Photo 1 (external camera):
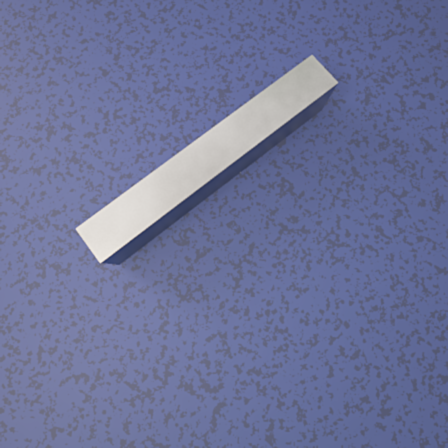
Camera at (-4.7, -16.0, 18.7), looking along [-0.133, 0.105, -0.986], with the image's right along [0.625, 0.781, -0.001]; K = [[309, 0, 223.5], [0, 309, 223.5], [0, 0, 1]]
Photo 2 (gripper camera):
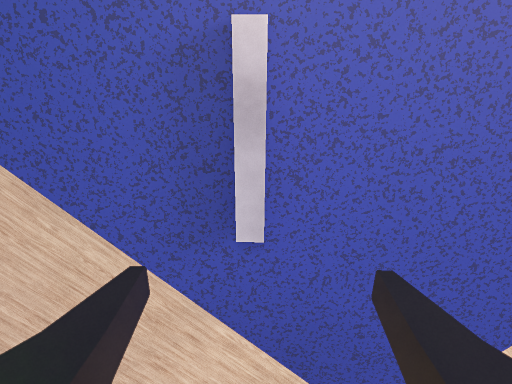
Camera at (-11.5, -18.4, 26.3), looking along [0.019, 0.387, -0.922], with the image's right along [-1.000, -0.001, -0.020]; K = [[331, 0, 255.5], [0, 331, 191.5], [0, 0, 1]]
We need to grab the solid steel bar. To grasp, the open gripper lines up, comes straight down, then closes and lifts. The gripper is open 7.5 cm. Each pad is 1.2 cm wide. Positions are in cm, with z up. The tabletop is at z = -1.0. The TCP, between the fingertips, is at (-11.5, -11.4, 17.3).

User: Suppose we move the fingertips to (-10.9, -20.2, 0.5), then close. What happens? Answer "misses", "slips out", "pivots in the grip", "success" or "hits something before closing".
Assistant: pivots in the grip

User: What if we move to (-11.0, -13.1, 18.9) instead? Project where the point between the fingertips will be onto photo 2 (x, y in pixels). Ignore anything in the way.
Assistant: (242, 267)

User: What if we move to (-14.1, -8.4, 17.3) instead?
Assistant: (329, 348)

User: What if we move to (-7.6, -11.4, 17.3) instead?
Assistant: (144, 280)

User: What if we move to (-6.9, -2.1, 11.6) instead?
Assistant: (183, 346)
